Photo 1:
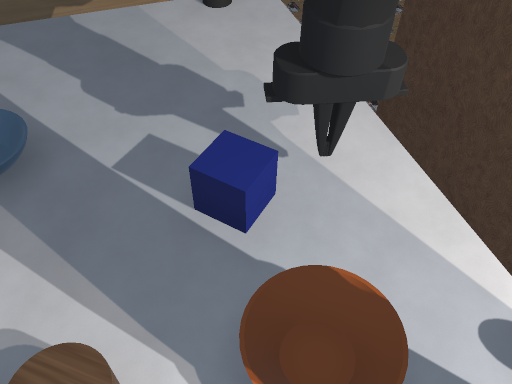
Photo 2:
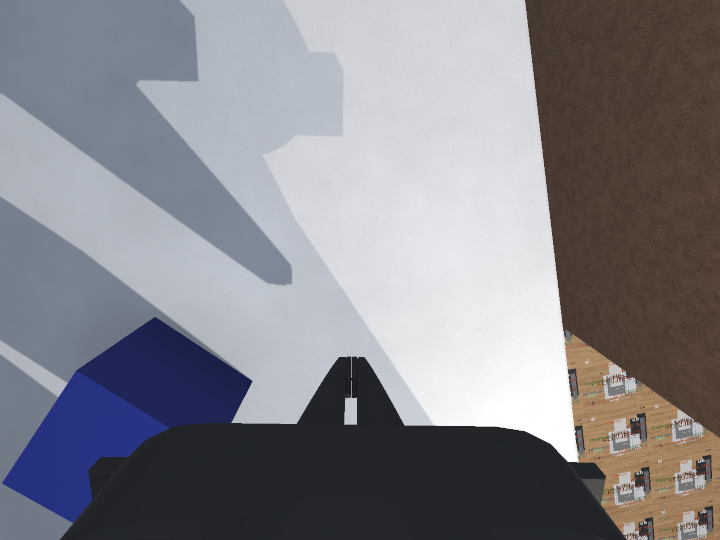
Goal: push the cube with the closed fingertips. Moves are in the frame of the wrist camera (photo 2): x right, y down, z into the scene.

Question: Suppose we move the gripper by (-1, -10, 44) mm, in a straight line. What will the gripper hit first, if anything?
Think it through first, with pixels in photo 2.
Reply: Path of the gripper's tip: (351, 365) to (352, 329)
Height above the table: 30 mm to -15 mm
After 30 mm, a finger hits the table at (355, 332).
Answer: The table

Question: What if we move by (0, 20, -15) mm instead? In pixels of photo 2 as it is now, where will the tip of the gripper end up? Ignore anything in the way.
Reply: (351, 423)
